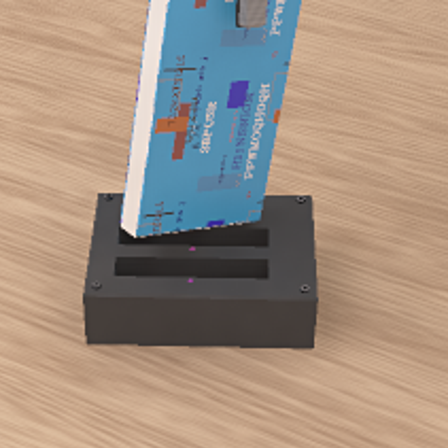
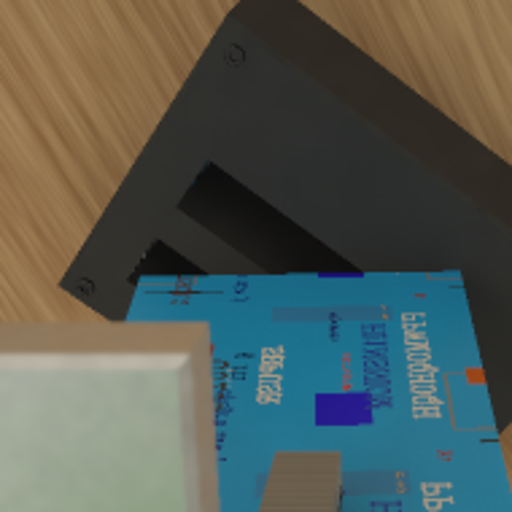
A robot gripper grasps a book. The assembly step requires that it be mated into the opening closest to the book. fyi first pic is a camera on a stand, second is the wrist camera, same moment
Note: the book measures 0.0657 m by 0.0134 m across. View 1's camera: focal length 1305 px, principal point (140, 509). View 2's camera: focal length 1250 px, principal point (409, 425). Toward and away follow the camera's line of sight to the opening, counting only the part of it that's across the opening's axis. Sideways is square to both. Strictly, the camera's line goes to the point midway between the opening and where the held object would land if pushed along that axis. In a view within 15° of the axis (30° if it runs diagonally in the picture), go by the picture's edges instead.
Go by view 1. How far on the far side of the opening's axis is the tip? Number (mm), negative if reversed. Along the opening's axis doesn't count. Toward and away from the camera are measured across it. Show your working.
View 1: tip at (191, 224), opening at (193, 236)
View 2: tip at (302, 301), opening at (321, 277)
Let g be the gap along the axis, d the offset away from view 1's camera, and s the offset to the right in view 1
s ≈ -0.9 mm
In view 1 it looks 5.4 mm out along the axis: 0.82 g + 0.57 d = 5.4
In view 2 it looks 6.3 mm out along the axis: 0.53 g - 0.84 d + 0.12 s = 6.3
Solving: g = 8.3 mm, d = -2.4 mm
Final answer: -2.4

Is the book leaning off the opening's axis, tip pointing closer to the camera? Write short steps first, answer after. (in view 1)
If it were straight, the book would be seen about 56° from end-on
It's seen about 68° from end-on
Its tail end leans 68 - 56 = 12° farther from the camera, so its tip points closer to the camera
Final answer: yes

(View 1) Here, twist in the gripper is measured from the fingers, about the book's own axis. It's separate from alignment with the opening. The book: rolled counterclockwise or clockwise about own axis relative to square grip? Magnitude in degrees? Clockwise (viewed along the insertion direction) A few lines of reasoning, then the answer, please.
Across its tip, its midline runs from (129, 232) to (249, 216)
Square in the fingers, that would run from (129, 231) to (249, 216)
So it's rolled about 0°
Final answer: 0°

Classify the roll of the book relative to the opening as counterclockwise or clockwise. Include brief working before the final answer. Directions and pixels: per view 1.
Across its tip, its midline runs from (129, 232) to (249, 216)
Matched to the opening, that would run from (117, 213) to (264, 234)
So it's rolled about 36° counterclockwise
Final answer: counterclockwise

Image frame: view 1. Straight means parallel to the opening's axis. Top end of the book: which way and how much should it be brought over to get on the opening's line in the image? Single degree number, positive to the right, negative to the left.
-8°

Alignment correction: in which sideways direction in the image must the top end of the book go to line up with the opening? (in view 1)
Left
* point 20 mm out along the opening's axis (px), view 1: (193, 197)
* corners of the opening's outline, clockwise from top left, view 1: (119, 226), (268, 228), (268, 247), (117, 244)
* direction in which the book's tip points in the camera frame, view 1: [-0.13, 0.82, 0.56]
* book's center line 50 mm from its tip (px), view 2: (297, 419)
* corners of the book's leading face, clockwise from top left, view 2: (143, 278), (457, 273), (455, 323), (149, 328)
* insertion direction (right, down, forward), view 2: [0.18, -0.57, 0.80]
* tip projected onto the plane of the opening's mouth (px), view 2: (312, 282)
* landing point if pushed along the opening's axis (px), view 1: (190, 239)

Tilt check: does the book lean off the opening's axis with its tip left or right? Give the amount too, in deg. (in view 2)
left, 10°

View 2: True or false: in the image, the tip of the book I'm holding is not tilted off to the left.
False

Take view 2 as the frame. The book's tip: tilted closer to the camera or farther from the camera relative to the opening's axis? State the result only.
farther

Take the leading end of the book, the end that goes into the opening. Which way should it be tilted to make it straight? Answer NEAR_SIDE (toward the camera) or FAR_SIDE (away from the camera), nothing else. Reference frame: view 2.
NEAR_SIDE

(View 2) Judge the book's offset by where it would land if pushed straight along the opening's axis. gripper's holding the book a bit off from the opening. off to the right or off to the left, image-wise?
to the left

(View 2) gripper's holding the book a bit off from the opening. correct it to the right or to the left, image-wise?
to the right

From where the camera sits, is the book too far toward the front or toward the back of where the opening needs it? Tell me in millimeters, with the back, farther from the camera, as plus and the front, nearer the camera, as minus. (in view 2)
+2.3 mm

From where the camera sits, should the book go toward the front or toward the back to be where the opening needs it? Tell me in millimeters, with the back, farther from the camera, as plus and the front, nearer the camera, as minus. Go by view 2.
-2.3 mm
